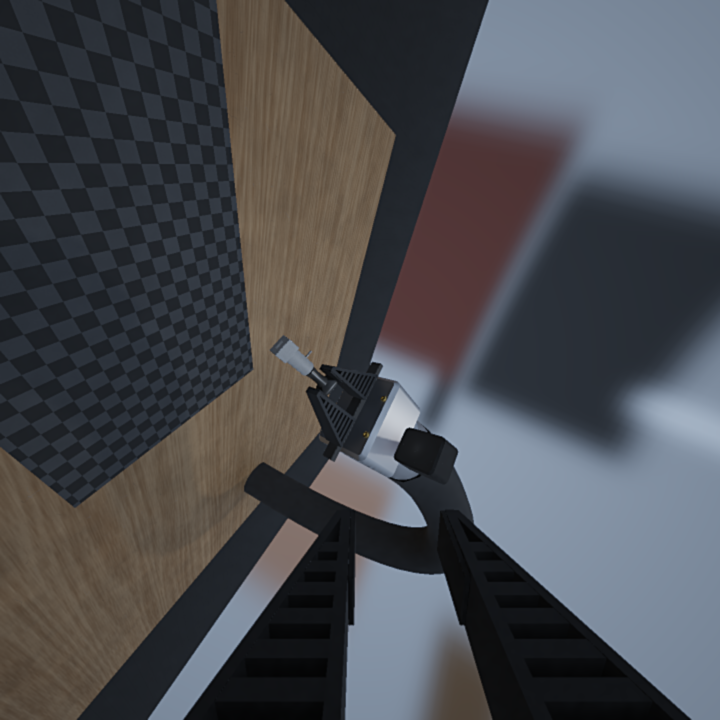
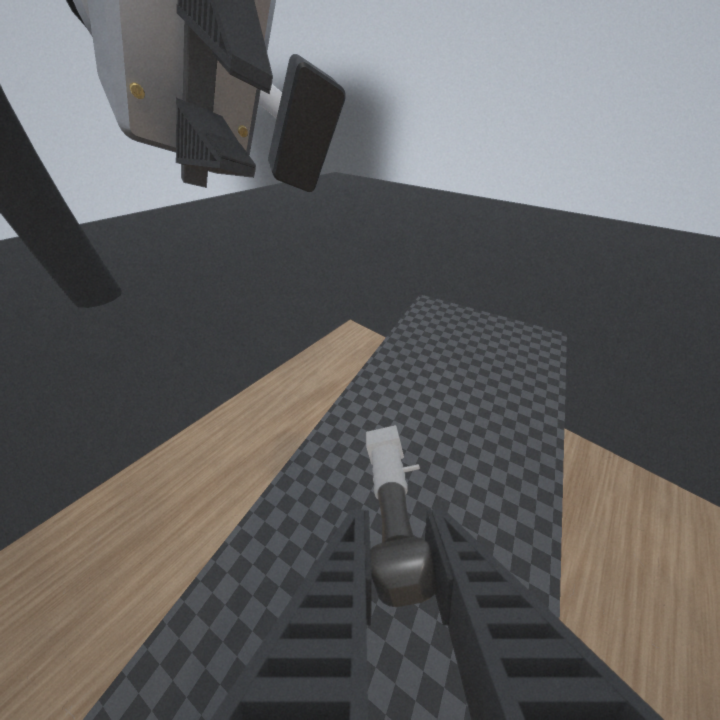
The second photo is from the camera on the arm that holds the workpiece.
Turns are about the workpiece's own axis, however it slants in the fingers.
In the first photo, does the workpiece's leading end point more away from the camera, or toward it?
toward
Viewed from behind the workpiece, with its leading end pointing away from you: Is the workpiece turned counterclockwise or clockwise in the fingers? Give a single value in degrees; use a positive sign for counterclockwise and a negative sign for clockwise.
14.4
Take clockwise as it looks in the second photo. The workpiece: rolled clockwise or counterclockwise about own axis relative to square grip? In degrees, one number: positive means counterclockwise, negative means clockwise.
14.4
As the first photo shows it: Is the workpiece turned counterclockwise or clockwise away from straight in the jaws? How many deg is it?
clockwise, 14.4 deg
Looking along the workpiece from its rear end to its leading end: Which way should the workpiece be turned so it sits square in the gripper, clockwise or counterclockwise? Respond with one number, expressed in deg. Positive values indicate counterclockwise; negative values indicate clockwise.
-14.4
